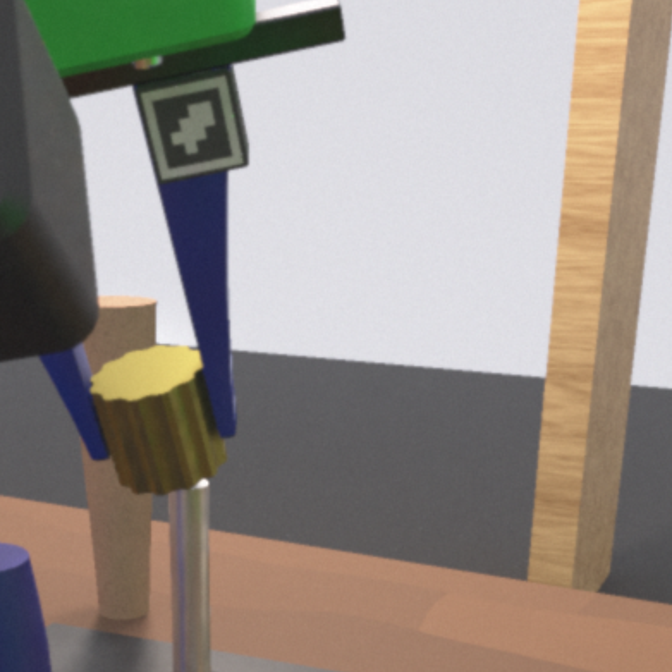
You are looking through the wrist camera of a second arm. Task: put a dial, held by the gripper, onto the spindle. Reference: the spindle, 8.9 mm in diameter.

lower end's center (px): (172, 465)
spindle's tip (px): (188, 483)
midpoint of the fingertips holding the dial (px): (165, 441)
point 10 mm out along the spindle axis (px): (187, 438)
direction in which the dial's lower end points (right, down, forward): [0.19, 0.80, 0.57]
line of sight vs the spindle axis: 74°
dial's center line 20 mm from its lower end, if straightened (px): (170, 373)
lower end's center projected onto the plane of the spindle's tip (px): (173, 483)
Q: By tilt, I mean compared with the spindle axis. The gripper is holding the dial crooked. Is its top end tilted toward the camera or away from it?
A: toward
